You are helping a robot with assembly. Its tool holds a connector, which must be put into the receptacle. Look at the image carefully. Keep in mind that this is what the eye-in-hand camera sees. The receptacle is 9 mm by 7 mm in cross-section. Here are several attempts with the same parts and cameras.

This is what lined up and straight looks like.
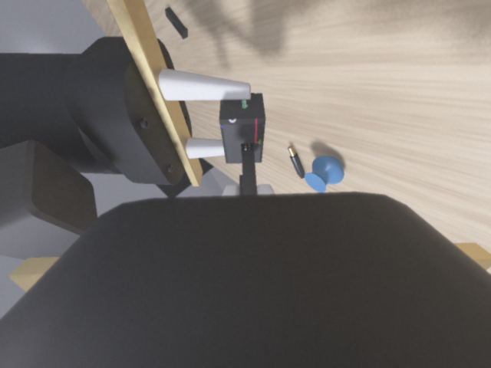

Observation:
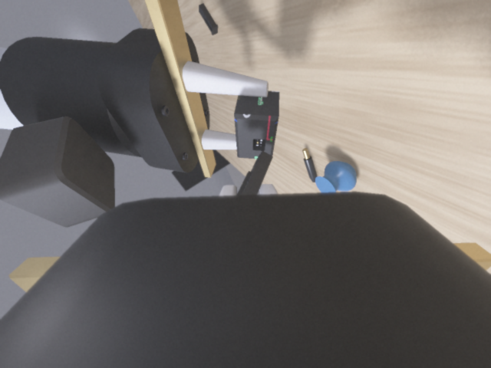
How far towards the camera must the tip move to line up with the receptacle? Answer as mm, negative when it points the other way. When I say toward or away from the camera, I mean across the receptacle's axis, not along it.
-1.2

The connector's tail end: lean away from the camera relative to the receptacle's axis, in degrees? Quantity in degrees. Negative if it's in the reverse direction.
0

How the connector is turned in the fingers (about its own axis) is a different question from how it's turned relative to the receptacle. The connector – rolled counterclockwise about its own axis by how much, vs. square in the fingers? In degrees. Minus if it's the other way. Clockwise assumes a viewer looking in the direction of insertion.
-20

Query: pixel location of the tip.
(264,157)

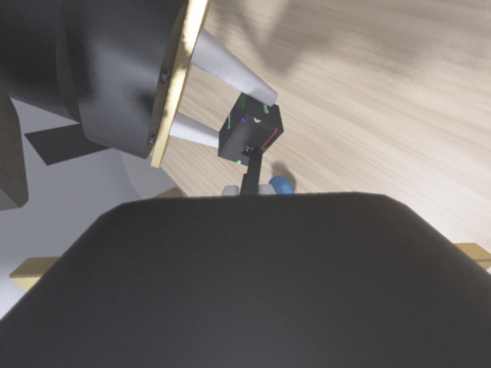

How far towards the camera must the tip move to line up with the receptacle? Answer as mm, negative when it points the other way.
2.2

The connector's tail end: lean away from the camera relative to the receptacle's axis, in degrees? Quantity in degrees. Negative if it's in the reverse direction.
-7

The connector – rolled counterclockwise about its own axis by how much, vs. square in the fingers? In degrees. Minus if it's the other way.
-9

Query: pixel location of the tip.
(255,158)

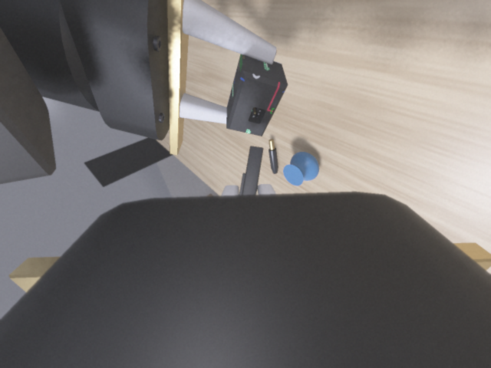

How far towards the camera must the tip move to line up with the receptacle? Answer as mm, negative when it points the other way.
5.3

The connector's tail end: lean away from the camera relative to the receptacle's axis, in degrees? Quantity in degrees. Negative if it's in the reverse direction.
23

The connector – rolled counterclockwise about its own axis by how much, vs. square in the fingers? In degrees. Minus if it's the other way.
2

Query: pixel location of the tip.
(256,149)

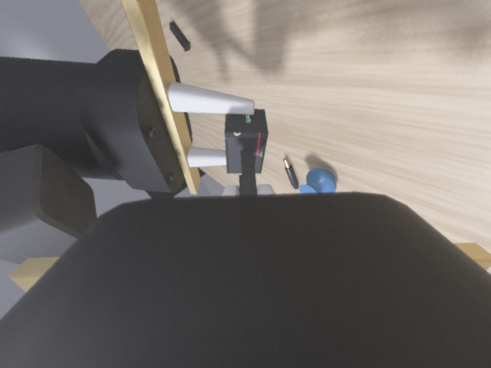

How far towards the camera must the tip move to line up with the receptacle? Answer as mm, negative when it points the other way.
-8.2

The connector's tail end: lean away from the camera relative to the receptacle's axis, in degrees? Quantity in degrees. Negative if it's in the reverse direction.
5

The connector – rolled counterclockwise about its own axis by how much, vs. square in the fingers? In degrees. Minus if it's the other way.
0

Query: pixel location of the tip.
(246,154)

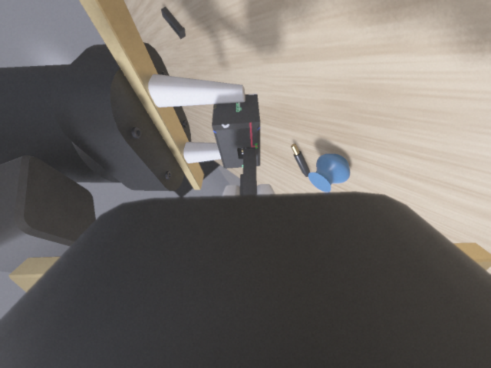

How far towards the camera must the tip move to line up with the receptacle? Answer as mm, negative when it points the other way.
-1.0

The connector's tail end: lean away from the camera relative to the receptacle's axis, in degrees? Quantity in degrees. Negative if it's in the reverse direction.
7

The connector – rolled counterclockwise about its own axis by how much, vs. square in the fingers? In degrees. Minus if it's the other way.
2

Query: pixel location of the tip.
(249,153)

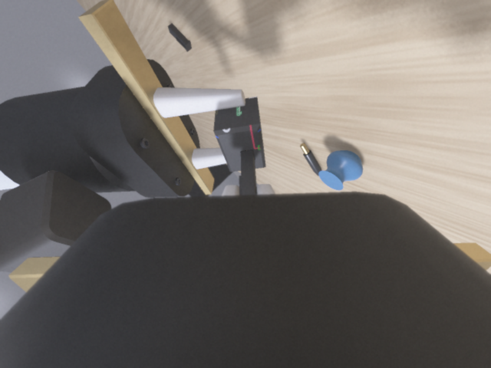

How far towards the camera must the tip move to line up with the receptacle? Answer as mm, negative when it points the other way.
-0.3

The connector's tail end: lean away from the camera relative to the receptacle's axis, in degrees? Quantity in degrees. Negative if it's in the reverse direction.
0

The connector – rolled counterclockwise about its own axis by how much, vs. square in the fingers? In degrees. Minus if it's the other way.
9

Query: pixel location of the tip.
(247,155)

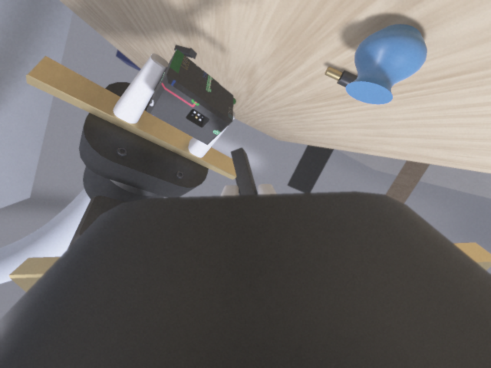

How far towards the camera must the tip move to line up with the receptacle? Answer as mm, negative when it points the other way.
12.4

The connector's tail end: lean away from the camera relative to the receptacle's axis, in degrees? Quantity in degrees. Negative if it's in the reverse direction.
9

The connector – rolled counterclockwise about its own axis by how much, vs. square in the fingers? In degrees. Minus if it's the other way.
17

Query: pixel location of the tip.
(238,152)
